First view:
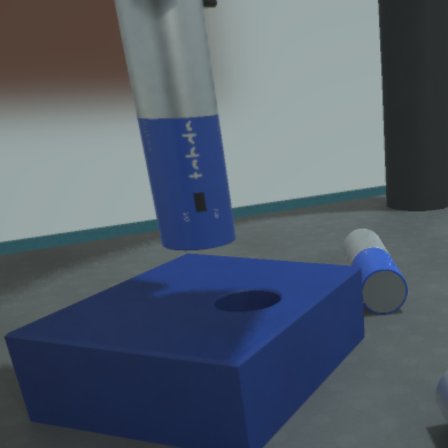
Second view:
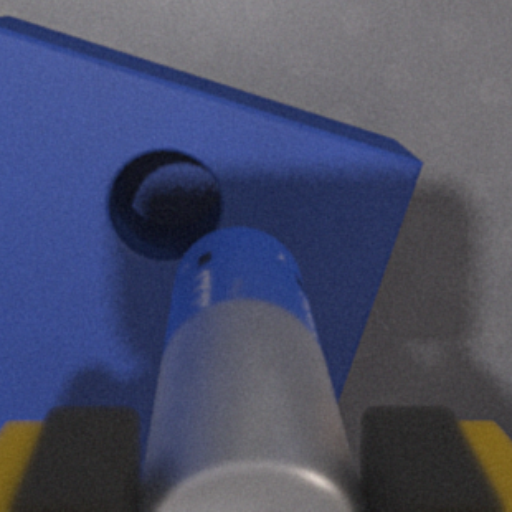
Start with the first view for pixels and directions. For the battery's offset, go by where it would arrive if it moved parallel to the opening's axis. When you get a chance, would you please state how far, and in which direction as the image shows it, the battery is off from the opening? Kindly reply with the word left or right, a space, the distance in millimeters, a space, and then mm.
left 10.3 mm
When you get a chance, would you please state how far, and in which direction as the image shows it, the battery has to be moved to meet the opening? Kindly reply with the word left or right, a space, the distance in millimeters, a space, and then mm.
right 10.3 mm
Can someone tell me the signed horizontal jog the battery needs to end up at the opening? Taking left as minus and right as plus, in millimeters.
+10.3 mm
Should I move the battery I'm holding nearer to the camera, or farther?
I should move it farther.
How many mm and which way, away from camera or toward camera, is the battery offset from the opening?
9.2 mm toward the camera.
